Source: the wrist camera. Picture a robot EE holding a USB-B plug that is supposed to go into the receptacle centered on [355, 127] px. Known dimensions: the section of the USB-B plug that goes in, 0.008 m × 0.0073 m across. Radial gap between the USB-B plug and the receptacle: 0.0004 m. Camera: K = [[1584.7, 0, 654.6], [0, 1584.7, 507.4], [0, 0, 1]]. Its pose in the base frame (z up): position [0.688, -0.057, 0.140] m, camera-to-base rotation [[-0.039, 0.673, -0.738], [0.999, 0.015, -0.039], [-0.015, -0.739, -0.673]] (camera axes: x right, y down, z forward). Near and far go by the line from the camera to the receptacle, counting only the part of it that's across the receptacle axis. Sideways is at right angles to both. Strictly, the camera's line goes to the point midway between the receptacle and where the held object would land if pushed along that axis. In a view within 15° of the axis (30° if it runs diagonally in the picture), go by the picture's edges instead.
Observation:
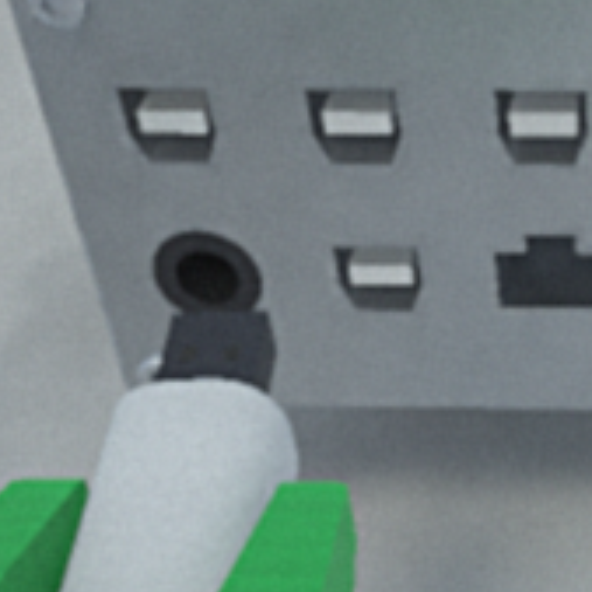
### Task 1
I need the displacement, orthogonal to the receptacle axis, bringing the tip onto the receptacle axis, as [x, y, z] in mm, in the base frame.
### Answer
[0.0, 6.4, 4.8]
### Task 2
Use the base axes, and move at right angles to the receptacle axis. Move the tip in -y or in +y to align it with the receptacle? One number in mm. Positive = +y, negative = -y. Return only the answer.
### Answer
6.4
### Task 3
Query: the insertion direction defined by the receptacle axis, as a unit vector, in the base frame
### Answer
[-1.00, 0.00, 0.00]
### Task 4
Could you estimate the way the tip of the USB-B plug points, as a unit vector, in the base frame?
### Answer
[-1.00, -0.08, 0.06]
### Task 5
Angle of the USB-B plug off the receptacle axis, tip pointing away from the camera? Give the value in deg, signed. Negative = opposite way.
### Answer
-1
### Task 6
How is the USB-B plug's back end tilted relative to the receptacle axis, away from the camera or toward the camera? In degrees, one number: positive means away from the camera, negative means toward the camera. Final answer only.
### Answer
1
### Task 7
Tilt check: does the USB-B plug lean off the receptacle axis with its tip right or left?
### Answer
left
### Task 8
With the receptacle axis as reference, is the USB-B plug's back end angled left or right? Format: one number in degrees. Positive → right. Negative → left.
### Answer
5
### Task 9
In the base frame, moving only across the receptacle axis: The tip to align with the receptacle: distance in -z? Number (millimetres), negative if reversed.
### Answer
-4.8
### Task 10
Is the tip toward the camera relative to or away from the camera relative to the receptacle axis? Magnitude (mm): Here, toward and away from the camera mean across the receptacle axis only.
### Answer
7.2 mm away
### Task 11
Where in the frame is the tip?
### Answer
[229, 343]
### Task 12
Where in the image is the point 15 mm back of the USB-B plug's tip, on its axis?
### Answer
[201, 465]
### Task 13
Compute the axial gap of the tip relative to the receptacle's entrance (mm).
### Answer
28.7
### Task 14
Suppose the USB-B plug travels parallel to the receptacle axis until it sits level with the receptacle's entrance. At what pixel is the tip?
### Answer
[298, 170]
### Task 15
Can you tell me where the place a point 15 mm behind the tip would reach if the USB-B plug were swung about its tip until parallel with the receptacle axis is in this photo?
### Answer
[184, 457]
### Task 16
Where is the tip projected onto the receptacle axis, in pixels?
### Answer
[294, 297]
